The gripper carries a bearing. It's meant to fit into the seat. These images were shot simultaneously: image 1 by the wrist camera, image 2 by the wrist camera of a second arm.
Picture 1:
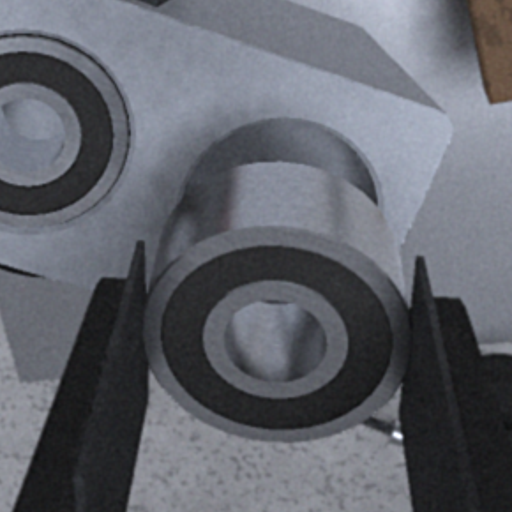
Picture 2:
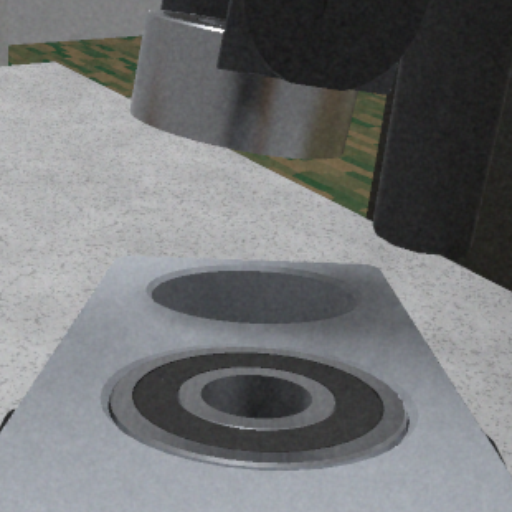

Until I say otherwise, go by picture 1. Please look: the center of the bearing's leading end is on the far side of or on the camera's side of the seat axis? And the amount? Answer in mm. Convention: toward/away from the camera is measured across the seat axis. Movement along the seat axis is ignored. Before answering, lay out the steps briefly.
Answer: Picture 1: leading end at x=276, y=267, seat at x=280, y=217
Picture 2: leading end at x=235, y=129, seat at x=252, y=290
Let g be the gap along the axis, d the offset away from picture 1's camera, and s the offset to the right in picture 1
s ≈ -2.4 mm
In picture 1 it looks 5.9 mm out along the axis: 0.44 g + 0.9 d + 0.02 s = 5.9
In picture 2 it looks 22.5 mm out along the axis: 0.96 g + 0.16 d + 0.21 s = 22.5
Solving: g = 24.9 mm, d = -5.6 mm
=> camera's side, 5.6 mm
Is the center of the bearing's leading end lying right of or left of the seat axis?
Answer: left
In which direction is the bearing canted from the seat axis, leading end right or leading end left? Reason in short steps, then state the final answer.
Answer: Leading end at x=276, y=267
10 mm back along its center line: x=275, y=319
If it were straight, that would be at x=288, y=309
The difference has a component of 14.9 px left
At about 8.63 px/mm, that's 14.9 / 8.63 = 1.7 mm
Its back end leans asin(1.7 / 10) = 10° that way, so its leading end points right
=> right
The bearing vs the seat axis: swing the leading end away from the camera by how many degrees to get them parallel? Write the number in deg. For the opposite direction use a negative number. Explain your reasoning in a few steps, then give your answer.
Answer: Leading end at x=276, y=267
10 mm back along its center line: x=275, y=319
If it were straight, that would be at x=288, y=309
The difference has a component of 7.0 px away from the camera
At about 7.63 px/mm, that's 7.0 / 7.63 = 0.9 mm
Its back end leans asin(0.9 / 10) = 5° that way, so its leading end points towards the camera
=> 5
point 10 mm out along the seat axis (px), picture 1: x=289, y=247
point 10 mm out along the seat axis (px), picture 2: x=254, y=226
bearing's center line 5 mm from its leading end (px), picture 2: x=243, y=94
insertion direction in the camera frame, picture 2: [-0.01, 0.99, 0.16]
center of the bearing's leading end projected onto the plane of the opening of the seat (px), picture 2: x=231, y=299
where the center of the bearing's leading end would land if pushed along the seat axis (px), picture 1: x=255, y=189
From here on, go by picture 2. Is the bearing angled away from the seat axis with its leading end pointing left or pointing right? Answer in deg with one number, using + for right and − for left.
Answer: -10
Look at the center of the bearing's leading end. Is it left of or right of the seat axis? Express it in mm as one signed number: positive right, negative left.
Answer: -3.1
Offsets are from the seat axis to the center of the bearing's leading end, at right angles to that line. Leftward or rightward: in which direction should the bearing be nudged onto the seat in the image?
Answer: Rightward
